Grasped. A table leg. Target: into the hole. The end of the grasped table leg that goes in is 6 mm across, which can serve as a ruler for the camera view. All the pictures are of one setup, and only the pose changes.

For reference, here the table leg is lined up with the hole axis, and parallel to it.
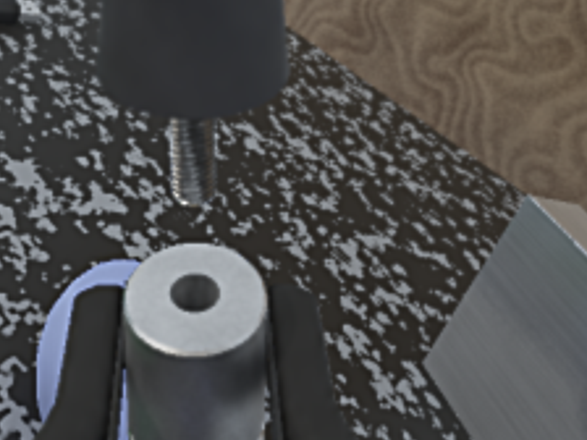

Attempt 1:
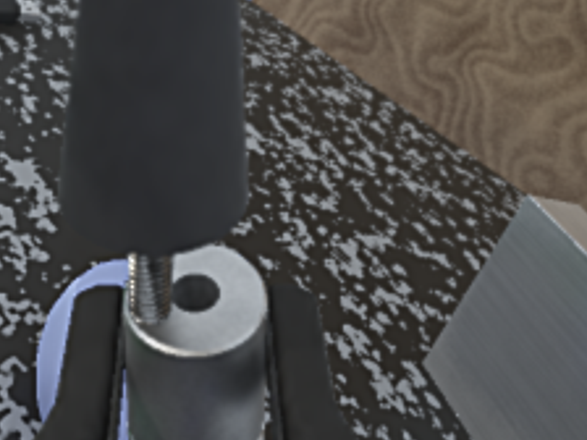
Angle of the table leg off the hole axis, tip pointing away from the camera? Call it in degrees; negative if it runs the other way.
-0.1
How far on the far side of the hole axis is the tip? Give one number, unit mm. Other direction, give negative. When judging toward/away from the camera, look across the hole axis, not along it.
-3
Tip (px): x=149, y=308
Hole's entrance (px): x=195, y=292
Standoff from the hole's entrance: 0 mm

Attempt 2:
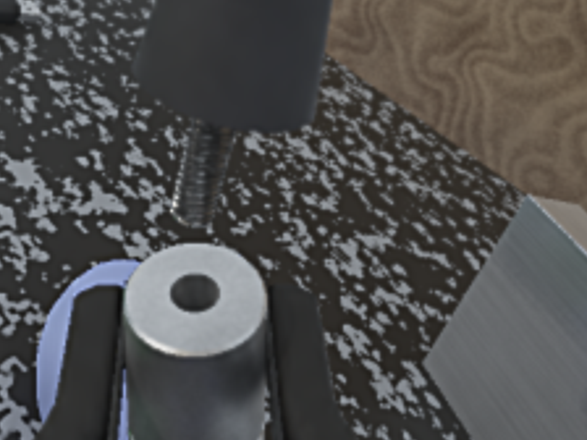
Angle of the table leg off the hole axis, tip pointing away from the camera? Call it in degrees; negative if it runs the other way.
-6.9
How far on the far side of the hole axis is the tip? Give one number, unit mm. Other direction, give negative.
0
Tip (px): x=191, y=215
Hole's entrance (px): x=195, y=292
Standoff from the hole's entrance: 12 mm

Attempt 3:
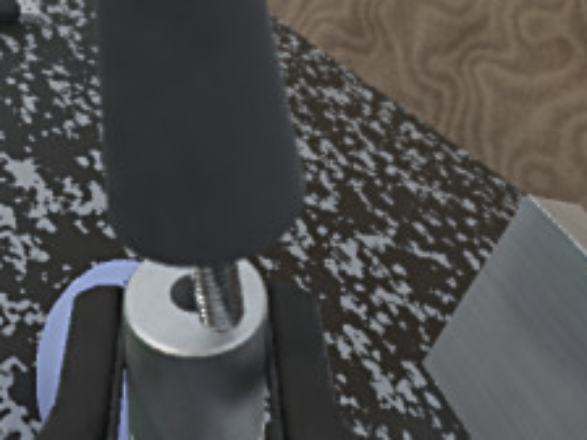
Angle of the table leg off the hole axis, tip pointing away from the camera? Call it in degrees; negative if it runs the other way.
1.5
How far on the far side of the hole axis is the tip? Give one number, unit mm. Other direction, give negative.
-6
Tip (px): x=222, y=313
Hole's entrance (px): x=195, y=292
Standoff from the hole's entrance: 3 mm

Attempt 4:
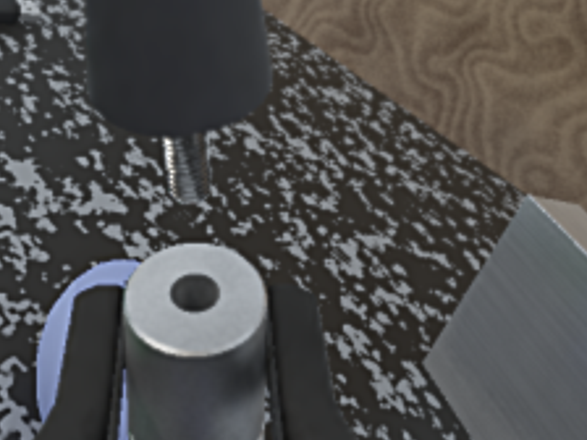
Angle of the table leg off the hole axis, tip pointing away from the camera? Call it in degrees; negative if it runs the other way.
4.9
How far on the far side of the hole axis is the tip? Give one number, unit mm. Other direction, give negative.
5
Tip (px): x=190, y=189
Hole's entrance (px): x=195, y=292
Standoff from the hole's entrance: 12 mm

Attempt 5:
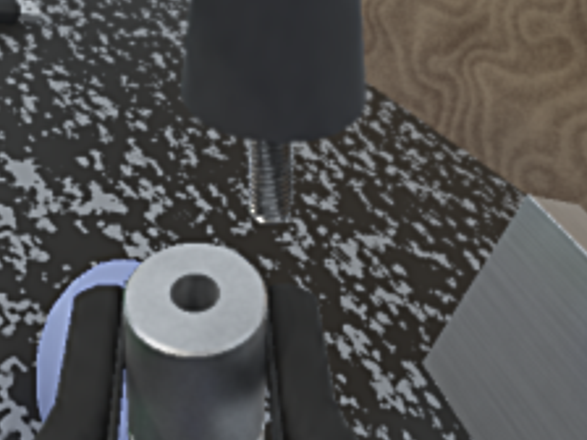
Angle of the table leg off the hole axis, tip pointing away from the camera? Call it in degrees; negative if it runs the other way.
-0.1
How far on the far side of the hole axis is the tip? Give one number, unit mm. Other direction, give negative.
4
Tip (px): x=269, y=210
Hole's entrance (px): x=195, y=292
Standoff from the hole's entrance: 10 mm

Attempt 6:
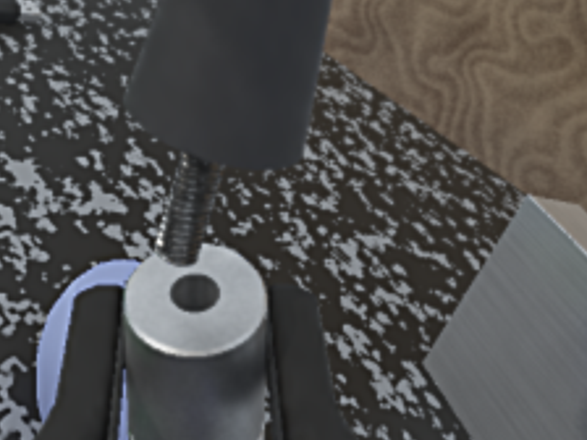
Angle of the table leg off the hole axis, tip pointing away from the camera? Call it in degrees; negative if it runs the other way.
-10.2
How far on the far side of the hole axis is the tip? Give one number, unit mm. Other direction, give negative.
-2
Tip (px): x=176, y=254
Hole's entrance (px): x=195, y=292
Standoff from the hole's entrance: 8 mm

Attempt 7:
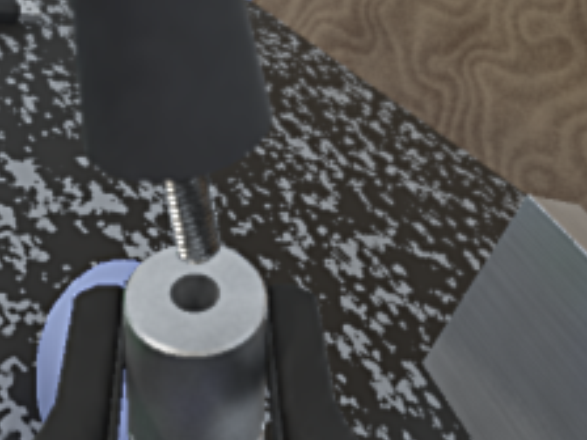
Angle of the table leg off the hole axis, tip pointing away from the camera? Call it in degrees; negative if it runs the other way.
-2.2
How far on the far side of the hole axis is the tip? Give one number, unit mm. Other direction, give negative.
-2
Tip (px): x=198, y=249
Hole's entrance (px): x=195, y=292
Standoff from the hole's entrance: 8 mm
